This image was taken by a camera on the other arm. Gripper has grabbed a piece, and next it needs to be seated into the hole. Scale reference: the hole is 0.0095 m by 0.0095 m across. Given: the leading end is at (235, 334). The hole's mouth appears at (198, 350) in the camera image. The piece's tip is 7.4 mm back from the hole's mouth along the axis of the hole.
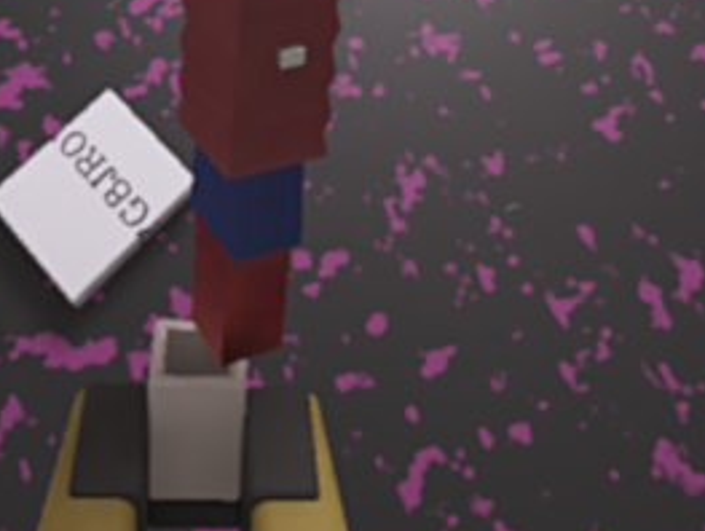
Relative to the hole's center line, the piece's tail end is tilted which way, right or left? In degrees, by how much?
1 deg right
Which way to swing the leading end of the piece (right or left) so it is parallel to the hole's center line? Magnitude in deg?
1 deg right
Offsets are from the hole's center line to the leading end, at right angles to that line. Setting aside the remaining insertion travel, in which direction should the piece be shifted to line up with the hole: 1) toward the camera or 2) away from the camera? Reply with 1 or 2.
2
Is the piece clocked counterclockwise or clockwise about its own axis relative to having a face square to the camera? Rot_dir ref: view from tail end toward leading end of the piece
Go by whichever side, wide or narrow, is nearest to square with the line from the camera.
counterclockwise
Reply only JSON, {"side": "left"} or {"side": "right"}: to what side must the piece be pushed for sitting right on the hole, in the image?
{"side": "left"}
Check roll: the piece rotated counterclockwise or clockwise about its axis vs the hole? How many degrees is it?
27 deg counterclockwise
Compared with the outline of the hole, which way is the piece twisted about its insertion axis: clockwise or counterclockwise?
It's twisted counterclockwise.
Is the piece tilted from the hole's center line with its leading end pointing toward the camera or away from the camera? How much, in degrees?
4 deg away
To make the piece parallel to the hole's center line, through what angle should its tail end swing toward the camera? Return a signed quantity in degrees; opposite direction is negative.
-4
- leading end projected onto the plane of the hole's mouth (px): (233, 384)
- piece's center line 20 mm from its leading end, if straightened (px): (240, 194)
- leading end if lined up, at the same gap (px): (199, 303)
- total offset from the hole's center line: 8.0 mm
